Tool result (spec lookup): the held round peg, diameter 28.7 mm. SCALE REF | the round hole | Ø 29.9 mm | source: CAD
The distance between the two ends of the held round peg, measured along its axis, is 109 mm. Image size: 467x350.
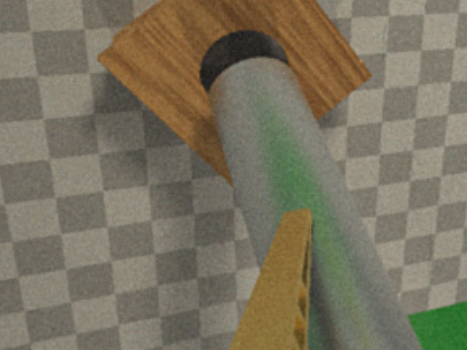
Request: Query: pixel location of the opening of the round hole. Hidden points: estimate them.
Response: (245, 72)
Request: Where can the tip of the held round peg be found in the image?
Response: (252, 88)
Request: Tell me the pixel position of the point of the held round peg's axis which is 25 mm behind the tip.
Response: (273, 142)
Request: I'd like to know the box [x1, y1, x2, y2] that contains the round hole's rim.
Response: [199, 30, 289, 112]
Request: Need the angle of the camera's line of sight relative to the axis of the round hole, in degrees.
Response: 22°
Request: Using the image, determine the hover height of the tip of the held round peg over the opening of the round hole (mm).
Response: 9.8 mm
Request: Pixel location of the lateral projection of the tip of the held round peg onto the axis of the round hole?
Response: (250, 82)
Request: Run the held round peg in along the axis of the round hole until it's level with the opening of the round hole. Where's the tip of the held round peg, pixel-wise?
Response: (247, 77)
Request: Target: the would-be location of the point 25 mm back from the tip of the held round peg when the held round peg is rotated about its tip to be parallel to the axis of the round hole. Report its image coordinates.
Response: (266, 120)
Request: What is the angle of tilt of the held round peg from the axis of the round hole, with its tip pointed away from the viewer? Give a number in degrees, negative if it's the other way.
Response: -20
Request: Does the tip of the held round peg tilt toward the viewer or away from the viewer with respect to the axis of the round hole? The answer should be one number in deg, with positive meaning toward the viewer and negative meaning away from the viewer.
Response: +20
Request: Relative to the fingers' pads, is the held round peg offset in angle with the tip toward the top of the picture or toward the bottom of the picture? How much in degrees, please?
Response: Up, 18°
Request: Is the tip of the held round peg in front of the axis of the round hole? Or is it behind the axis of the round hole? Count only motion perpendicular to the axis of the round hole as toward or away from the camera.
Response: Behind
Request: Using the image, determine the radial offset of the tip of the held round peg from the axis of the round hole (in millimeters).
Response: 2.0 mm
